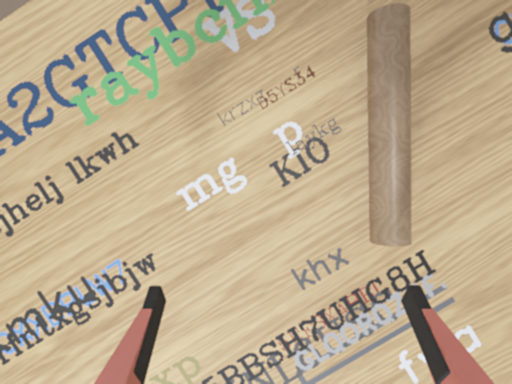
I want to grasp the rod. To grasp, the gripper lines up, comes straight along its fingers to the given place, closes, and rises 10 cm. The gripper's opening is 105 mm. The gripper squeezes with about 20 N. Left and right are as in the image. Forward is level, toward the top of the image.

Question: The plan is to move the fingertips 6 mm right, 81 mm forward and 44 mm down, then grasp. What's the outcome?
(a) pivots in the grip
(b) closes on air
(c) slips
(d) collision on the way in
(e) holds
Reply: d

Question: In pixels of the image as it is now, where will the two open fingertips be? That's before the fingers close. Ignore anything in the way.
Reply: [196, 124] and [380, 122]
